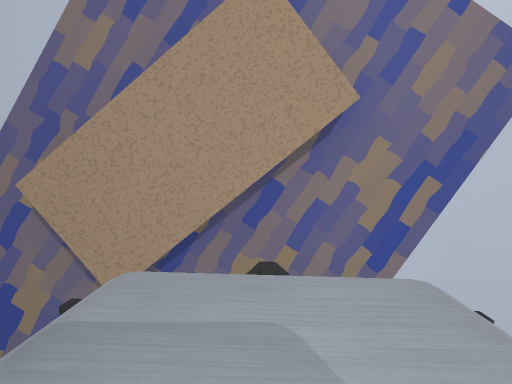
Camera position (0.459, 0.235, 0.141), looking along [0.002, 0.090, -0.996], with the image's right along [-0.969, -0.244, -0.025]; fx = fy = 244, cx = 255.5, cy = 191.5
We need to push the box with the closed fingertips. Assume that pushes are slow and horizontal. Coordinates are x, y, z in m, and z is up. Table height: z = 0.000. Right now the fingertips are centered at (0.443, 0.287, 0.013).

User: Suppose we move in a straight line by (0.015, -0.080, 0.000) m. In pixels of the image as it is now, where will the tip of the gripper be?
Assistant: (278, 116)

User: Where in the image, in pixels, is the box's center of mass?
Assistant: (188, 144)

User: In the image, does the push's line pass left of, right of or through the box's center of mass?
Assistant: Right of it

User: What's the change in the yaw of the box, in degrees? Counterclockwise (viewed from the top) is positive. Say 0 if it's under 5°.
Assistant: 17
